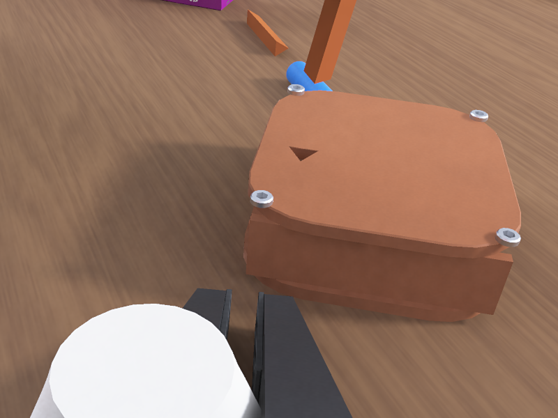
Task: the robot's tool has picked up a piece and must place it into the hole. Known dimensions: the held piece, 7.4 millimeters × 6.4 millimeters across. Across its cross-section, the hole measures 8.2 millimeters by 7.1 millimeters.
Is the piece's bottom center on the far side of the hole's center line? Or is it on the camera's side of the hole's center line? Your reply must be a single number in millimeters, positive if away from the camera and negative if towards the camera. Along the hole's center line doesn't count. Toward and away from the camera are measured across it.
0
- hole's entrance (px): [302, 152]
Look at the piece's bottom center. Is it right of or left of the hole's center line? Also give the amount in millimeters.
right, 1 mm
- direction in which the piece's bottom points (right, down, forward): [-0.25, 0.80, 0.55]
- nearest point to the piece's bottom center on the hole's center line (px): [311, 77]
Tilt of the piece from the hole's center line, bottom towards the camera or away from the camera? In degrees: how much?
towards, 1 degree
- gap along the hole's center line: 22 mm
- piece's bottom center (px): [316, 78]
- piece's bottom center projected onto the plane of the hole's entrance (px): [306, 153]
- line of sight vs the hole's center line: 61 degrees
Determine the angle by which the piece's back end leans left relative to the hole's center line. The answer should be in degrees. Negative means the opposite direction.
-10
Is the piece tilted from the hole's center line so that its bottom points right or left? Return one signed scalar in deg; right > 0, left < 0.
-10
